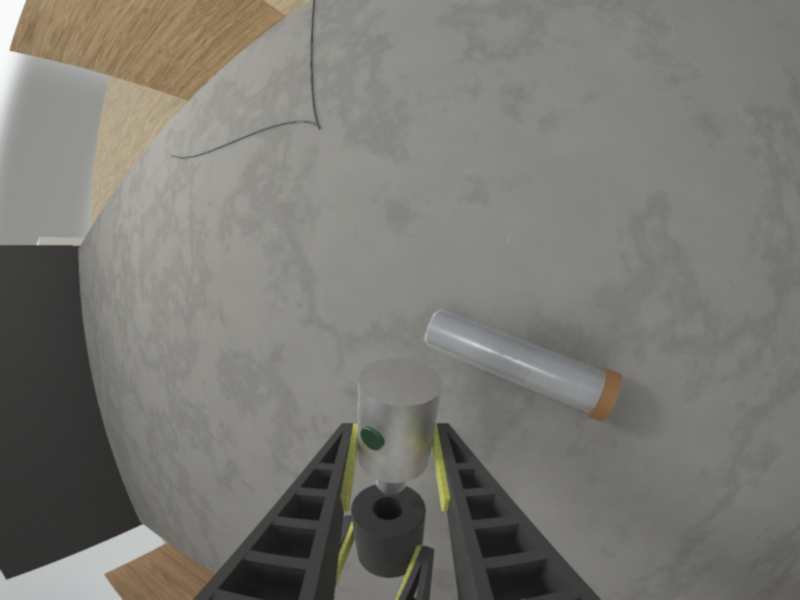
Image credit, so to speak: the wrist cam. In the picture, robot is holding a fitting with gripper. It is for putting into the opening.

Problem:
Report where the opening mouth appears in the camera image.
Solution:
[388, 508]
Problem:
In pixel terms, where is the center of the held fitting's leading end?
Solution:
[390, 491]
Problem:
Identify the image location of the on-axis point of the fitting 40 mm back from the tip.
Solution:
[399, 393]
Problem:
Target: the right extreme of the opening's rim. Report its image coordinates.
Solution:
[403, 507]
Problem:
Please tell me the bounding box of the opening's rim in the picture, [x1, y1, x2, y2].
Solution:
[372, 496, 403, 520]
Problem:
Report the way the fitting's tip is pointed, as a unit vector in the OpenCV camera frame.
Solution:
[-0.07, 0.93, 0.36]
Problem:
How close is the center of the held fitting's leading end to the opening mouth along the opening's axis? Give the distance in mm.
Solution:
5.0 mm
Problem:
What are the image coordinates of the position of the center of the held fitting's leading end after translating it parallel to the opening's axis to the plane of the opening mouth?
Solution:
[390, 501]
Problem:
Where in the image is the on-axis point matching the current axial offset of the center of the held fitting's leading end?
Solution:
[387, 498]
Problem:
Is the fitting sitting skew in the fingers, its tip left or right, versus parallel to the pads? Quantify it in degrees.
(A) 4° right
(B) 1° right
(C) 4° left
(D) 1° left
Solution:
C
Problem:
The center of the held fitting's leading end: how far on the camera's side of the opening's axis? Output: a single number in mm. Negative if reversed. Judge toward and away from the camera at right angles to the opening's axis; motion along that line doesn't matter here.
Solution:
-2.9
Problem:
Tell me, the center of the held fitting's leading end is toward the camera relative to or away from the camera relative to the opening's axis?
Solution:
Away
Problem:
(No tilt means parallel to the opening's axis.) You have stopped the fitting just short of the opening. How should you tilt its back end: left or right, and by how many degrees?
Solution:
Left, 4°
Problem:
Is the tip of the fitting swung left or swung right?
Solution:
It's swung left.
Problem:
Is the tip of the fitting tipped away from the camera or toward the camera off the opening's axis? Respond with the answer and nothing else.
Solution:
Away
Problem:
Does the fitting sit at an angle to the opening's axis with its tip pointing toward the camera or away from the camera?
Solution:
Away
